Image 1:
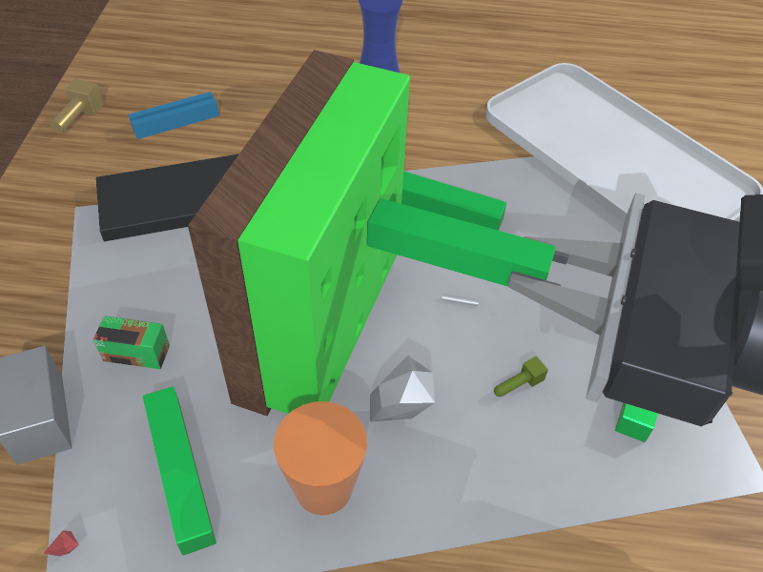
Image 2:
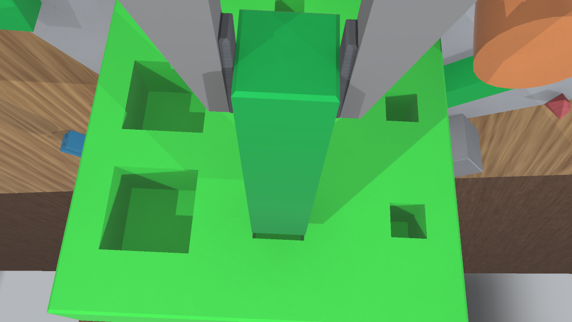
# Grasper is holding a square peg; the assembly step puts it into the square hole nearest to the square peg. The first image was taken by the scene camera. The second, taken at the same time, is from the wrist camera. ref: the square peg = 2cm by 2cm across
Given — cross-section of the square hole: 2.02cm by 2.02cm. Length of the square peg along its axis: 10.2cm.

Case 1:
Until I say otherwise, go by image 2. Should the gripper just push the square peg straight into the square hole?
Yes. It's lined up and straight, so push it straight in.
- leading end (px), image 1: (372, 221)
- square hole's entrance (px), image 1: (360, 218)
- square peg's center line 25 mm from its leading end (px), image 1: (414, 233)
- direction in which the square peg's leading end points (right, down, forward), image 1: [-0.94, -0.28, 0.19]
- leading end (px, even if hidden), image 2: (279, 209)
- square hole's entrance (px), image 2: (279, 214)
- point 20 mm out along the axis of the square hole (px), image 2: (280, 198)
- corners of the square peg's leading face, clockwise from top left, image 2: (257, 185), (304, 187), (303, 233), (254, 231)
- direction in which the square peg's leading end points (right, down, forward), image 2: [-0.03, 0.38, 0.92]
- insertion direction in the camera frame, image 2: [-0.03, 0.38, 0.92]
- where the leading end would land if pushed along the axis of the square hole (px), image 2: (279, 214)
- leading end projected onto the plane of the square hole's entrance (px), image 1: (360, 218)
